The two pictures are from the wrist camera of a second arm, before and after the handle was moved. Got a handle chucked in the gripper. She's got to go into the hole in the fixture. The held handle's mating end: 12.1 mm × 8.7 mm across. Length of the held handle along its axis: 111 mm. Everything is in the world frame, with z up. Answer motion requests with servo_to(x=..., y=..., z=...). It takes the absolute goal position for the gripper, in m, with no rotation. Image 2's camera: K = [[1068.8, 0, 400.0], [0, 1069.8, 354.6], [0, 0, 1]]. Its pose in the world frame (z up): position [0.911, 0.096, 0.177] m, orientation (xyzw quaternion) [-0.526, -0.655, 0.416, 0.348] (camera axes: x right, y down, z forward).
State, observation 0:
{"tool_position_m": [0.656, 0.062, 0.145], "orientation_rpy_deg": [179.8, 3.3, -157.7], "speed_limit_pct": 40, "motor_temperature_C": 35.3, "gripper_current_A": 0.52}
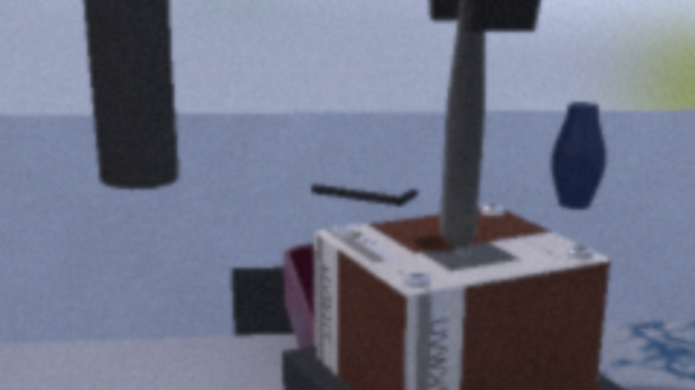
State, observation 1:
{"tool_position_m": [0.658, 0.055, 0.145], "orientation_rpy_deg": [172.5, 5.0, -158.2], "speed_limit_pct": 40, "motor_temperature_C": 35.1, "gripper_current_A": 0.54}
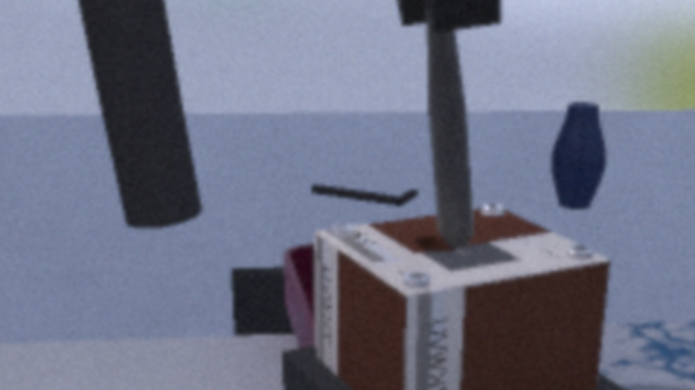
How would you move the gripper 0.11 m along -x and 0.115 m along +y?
servo_to(x=0.548, y=0.170, z=0.145)
